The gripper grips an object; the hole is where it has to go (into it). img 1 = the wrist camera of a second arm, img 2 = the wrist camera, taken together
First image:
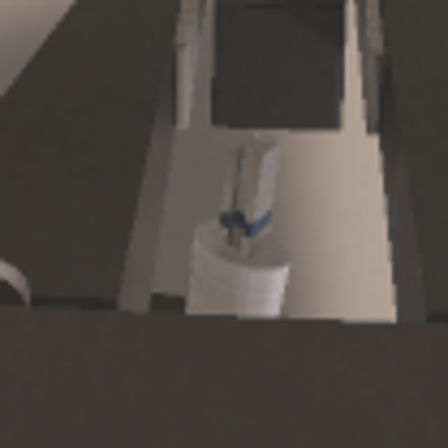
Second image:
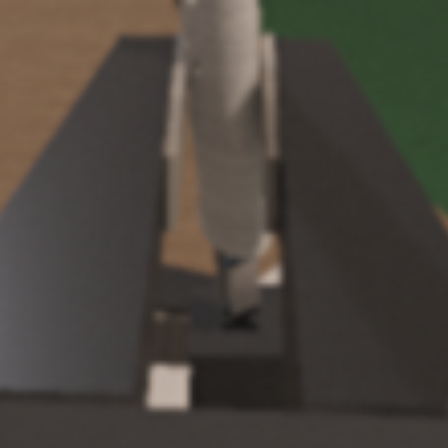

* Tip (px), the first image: (255,142)
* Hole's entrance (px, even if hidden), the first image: (277,100)
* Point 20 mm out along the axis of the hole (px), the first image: (273,258)
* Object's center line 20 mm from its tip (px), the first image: (234,295)
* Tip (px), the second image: (238,299)
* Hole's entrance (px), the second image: (240,318)
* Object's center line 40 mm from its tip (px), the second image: (221,54)
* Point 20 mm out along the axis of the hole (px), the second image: (233,198)
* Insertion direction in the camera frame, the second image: [0.08, 0.91, 0.41]
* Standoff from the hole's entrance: 5 mm
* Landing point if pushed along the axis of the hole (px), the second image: (240,330)
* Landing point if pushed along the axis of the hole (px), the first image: (256,100)
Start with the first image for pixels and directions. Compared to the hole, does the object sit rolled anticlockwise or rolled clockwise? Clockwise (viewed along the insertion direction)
Anticlockwise
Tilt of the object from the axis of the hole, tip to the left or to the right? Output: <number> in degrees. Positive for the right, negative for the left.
6
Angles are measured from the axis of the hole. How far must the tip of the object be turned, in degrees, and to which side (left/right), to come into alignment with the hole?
6 degrees, left
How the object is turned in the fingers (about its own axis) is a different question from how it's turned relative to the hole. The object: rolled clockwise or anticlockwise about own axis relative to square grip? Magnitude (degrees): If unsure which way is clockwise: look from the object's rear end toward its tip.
Hard to tell from this view: probably between 2° anticlockwise and 33° anticlockwise. I'd look again from closer, or from another side.
